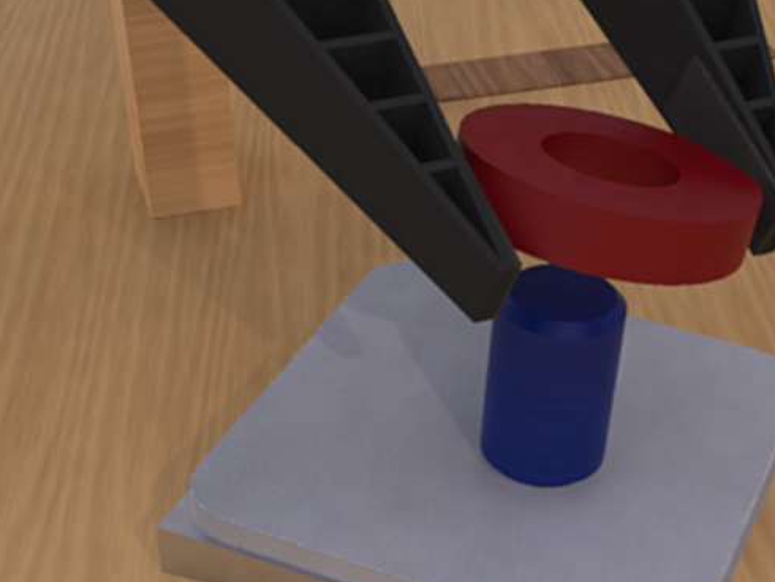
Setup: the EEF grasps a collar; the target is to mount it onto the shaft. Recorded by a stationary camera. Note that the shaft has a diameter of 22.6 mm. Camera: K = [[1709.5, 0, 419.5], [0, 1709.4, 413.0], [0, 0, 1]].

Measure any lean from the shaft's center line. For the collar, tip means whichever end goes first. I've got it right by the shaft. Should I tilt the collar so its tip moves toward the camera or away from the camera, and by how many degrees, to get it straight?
Tip away from the camera, 10°

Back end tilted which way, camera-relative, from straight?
Away from the camera.

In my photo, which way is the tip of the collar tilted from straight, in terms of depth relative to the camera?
Toward the camera

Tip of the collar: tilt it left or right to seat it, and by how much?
Right by 7°

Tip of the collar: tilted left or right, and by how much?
Left by 7°

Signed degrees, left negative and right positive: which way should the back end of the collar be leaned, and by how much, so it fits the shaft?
-7°

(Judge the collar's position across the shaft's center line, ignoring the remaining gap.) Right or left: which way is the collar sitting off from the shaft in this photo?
right

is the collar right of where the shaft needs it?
yes
